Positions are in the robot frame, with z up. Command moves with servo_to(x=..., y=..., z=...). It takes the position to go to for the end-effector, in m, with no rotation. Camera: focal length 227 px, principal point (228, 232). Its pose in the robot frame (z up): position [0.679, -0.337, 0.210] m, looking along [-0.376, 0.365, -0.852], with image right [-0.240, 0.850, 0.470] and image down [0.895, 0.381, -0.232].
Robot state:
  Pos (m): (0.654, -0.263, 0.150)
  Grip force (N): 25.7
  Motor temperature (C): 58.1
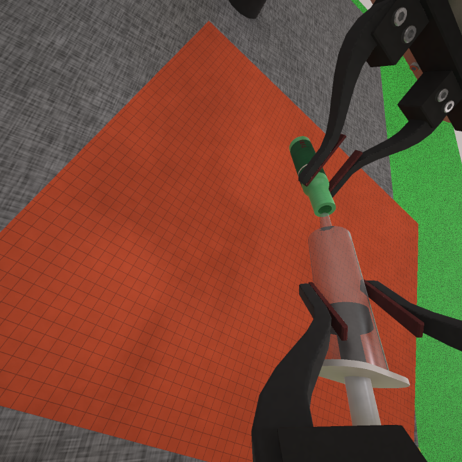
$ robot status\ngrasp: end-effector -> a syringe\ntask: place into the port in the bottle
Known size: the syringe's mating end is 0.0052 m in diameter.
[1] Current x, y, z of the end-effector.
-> (0.654, -0.263, 0.150)
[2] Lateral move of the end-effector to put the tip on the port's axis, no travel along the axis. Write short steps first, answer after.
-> Now at (0.654, -0.263, 0.150)
Move by (0.000, 0.000, 0.001)
x: 0.654 + 0.000 = 0.654
y: -0.263 + 0.000 = -0.263
z: 0.150 + 0.001 = 0.151
Final answer: servo_to(x=0.654, y=-0.263, z=0.151)
